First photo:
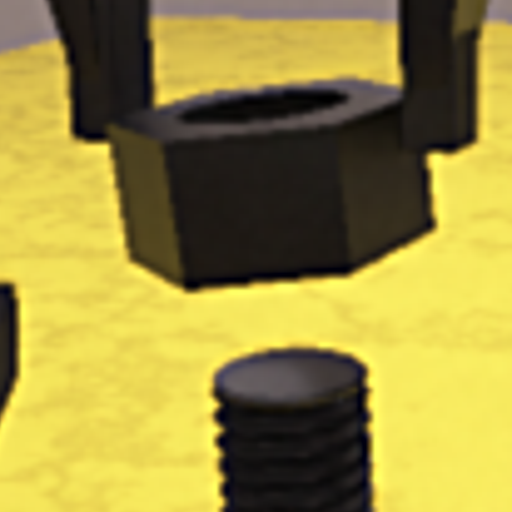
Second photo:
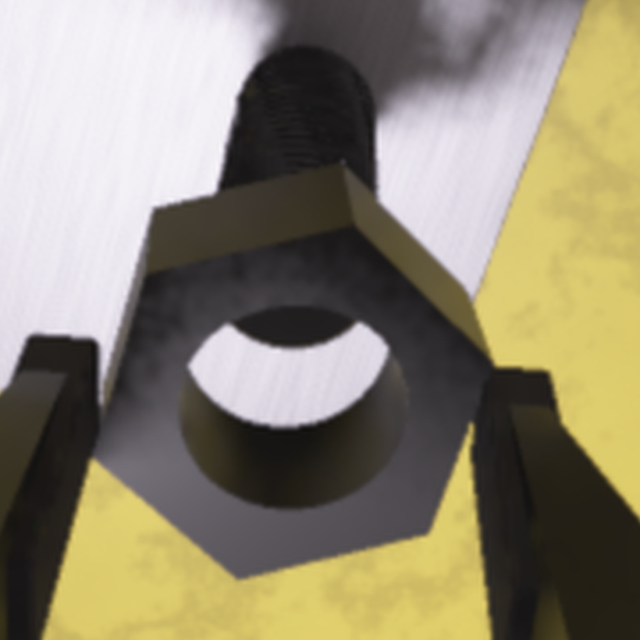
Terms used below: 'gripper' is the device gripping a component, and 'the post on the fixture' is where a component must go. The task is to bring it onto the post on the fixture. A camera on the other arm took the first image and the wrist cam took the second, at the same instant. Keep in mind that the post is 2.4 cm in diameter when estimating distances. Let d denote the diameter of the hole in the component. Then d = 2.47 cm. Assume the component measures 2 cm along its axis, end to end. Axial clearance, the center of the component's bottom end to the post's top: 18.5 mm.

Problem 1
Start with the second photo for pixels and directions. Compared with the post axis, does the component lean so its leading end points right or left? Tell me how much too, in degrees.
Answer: left, 4°
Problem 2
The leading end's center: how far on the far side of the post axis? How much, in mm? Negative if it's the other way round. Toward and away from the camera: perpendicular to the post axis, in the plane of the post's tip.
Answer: 0
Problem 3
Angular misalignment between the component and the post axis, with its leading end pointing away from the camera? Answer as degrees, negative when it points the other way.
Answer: 1
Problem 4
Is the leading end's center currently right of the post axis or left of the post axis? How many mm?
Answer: 0 mm
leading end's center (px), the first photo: (282, 247)
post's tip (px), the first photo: (290, 370)
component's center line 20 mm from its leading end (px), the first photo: (263, 109)
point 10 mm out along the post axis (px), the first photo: (286, 304)
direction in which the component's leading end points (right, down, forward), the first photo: [0.10, 0.96, 0.28]
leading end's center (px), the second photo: (286, 332)
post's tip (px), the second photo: (291, 272)
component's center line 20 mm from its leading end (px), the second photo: (293, 409)
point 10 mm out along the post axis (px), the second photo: (289, 303)
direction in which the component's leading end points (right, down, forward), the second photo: [-0.12, -0.40, 0.91]
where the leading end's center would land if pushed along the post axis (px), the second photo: (291, 272)
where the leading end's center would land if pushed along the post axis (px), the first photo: (290, 370)
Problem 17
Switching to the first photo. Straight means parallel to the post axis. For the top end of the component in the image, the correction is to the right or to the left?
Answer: right
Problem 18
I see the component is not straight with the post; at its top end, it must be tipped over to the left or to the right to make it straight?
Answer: It must be tipped to the right.
